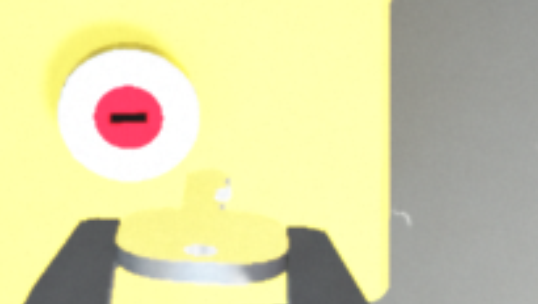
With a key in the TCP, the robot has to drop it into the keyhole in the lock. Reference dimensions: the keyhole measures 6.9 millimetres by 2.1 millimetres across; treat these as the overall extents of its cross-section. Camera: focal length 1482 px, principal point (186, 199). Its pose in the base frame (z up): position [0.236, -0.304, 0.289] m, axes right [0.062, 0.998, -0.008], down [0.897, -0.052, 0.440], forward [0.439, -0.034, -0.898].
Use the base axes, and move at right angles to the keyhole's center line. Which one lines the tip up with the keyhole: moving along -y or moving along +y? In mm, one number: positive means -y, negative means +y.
14.3
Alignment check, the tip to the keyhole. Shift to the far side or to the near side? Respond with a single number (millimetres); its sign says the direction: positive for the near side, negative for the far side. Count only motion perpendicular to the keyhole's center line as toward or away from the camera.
-7.7
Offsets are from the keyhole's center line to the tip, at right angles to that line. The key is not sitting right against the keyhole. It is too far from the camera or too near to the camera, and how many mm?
Too near to the camera, by 7.7 mm.
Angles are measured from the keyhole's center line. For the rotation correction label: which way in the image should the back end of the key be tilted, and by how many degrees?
Right, 2.7°
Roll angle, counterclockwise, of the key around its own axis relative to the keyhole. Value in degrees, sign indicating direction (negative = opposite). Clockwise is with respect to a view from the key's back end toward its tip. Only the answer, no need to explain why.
-5.2
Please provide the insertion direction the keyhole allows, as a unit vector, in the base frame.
[0.00, 0.00, -1.00]
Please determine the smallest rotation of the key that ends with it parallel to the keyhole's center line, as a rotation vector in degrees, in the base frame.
[-2, 9, 0]
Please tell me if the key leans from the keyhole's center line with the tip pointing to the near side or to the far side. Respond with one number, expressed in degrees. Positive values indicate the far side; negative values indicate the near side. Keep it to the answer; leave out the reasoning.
9.1
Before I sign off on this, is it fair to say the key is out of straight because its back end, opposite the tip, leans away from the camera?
No
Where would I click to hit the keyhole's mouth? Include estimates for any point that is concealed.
(128, 117)
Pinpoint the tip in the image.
(210, 175)
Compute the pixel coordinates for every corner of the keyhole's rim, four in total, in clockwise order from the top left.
(108, 113), (148, 111), (148, 122), (109, 124)
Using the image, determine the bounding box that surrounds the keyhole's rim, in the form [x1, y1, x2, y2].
[108, 111, 148, 124]
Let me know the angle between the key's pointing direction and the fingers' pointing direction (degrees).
12.4 degrees
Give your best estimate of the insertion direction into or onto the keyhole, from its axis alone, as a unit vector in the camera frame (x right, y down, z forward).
[0.01, -0.44, 0.90]
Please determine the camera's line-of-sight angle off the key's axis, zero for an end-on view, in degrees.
16.1 degrees
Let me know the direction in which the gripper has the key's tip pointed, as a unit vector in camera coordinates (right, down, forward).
[0.05, -0.29, 0.96]
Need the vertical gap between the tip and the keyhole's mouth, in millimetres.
38.3 mm
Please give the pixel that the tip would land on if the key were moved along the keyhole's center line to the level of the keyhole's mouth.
(208, 80)
